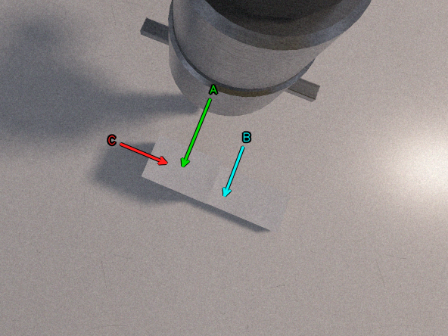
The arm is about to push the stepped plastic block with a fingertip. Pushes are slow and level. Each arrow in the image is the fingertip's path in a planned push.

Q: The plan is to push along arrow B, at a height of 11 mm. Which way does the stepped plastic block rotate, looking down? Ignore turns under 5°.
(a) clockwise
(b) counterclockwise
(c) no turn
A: a
